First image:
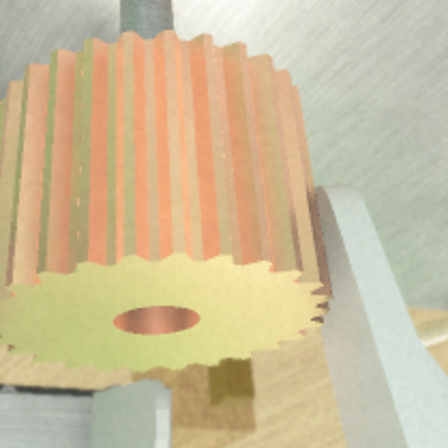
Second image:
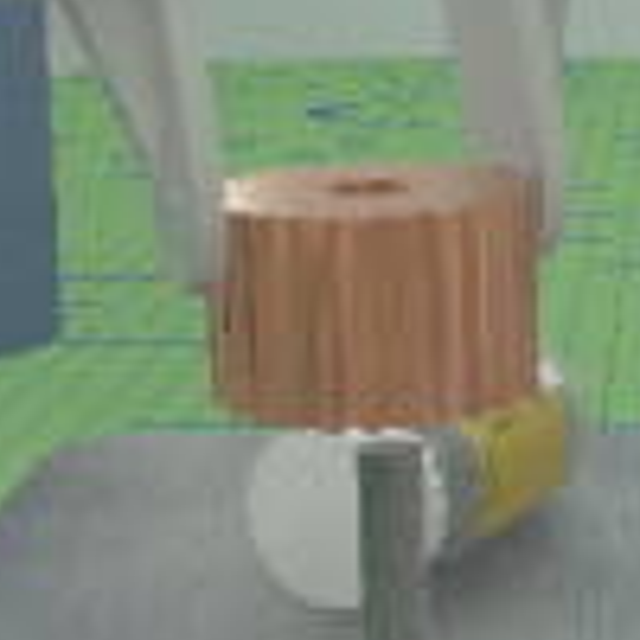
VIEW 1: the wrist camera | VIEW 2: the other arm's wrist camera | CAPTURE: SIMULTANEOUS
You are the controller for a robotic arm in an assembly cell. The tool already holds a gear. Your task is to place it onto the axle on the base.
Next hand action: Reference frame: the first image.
Move the gear 3.4 mm away from the camera. Then guide it straight on.
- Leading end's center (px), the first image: x=150, y=112
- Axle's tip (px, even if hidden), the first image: x=149, y=84
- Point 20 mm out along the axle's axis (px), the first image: x=157, y=259
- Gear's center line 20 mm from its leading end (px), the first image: x=156, y=306
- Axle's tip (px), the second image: x=389, y=446
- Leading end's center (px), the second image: x=377, y=387
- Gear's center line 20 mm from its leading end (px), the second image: x=369, y=199
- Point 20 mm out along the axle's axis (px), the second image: x=384, y=256
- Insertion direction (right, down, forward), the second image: [0.01, 0.98, 0.17]
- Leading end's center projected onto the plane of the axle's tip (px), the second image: x=378, y=437
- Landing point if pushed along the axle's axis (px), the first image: x=149, y=70

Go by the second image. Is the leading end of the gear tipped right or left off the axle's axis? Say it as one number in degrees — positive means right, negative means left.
1
